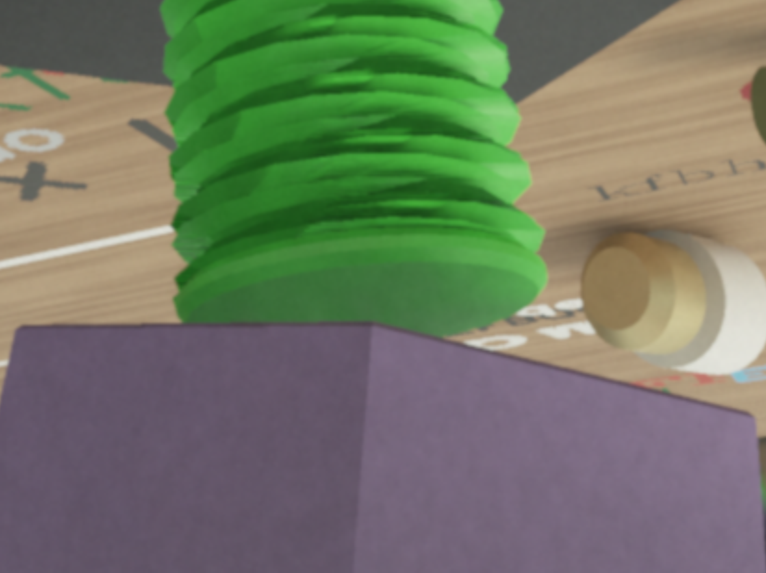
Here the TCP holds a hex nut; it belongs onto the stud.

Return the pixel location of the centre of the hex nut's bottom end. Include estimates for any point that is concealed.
(371, 400)
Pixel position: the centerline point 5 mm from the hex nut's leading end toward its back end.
(364, 493)
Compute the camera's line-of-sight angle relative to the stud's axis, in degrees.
77.1°
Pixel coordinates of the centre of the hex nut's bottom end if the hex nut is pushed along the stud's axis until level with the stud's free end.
(362, 311)
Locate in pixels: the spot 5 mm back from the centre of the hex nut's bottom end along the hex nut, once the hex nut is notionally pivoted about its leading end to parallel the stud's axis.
(382, 493)
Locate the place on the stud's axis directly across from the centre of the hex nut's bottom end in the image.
(371, 400)
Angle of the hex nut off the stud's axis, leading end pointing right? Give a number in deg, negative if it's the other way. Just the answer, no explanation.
11.3
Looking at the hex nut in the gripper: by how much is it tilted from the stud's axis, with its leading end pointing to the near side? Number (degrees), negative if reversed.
0.5
